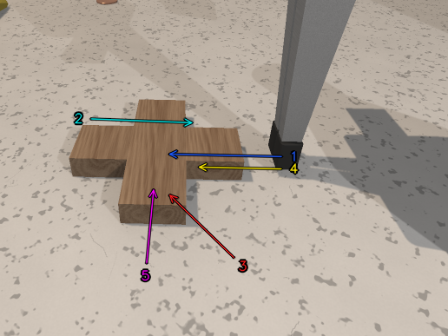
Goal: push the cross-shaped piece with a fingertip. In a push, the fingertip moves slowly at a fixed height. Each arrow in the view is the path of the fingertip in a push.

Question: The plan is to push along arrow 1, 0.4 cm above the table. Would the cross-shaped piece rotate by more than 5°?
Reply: No
